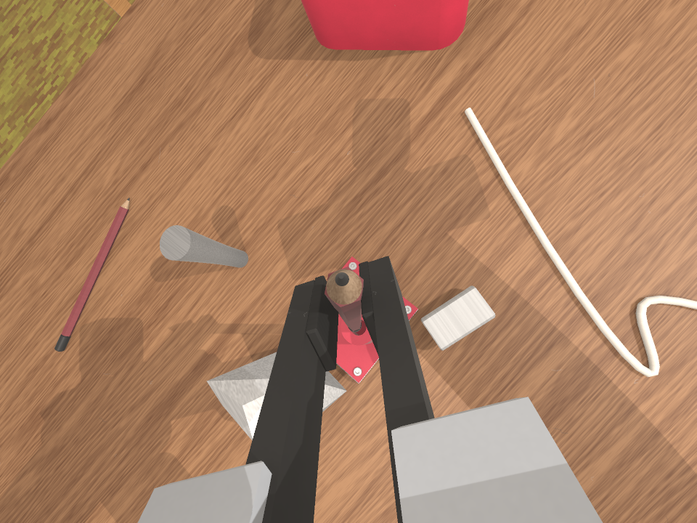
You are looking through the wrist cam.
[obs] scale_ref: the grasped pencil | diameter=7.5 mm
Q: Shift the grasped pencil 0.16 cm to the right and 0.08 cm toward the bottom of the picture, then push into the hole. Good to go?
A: Not yet. Tilt the grasped pencil's rear end 5.9 degrees to the left, pivoting on its leading end. Then make that move, and push it straight in.
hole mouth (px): (358, 327)
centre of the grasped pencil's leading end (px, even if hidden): (354, 325)
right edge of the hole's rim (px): (366, 327)
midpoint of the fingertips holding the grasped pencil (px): (348, 286)
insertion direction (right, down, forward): [0.14, 0.21, 0.97]
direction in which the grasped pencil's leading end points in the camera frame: [0.03, 0.23, 0.97]

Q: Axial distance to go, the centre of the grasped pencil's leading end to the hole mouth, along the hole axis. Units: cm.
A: Unclear when looking along the axis: probably 0.00 to 1.80 cm. A side view would settle it.
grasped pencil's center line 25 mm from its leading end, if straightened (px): (348, 323)
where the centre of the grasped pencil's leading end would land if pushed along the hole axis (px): (355, 325)
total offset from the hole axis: 0.18 cm
